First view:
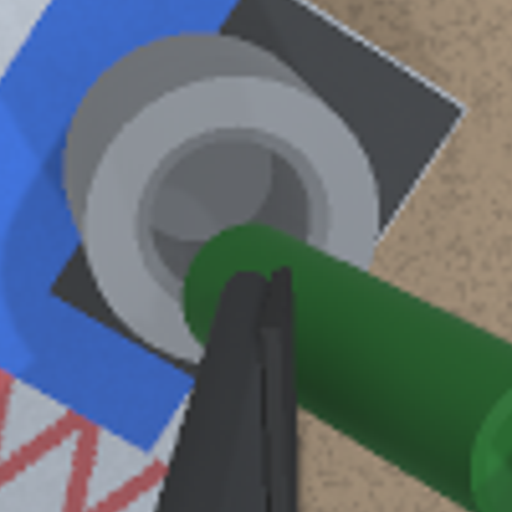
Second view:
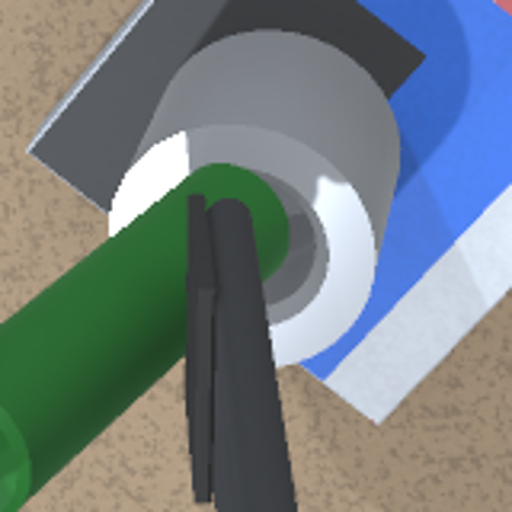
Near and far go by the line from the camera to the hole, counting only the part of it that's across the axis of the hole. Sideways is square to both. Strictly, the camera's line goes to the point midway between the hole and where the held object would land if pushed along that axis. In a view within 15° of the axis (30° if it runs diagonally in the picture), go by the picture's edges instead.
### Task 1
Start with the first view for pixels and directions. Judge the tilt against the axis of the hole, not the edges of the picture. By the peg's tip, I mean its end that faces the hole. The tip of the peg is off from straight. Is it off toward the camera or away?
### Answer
toward
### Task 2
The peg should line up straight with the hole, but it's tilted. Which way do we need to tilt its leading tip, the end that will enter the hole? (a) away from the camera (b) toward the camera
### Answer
a
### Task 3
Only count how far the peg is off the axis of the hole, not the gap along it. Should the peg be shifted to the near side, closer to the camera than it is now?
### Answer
Yes
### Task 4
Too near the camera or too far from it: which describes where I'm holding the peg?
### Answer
Too far from it.
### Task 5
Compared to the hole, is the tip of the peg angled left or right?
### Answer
Left.
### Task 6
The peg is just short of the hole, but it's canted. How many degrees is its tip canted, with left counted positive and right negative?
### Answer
+15°
